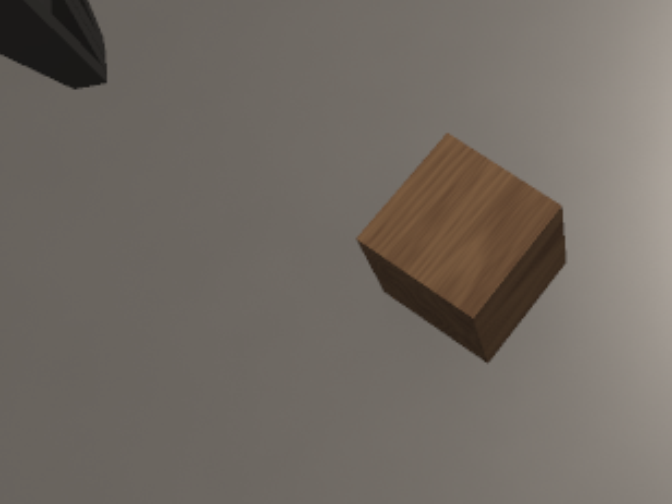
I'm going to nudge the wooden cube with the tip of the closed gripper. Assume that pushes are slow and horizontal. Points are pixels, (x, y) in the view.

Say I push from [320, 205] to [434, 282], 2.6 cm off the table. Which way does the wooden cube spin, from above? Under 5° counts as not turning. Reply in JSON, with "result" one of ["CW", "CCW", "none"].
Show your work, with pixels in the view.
In the view, it goes mostly right.
The center of mass is at [468, 251]. Projected to the push's height, it's at [464, 240].
The push's line passes below the center of mass.
Pushing right, below the center of mass, turns it counterclockwise.
Answer: {"result": "CCW"}
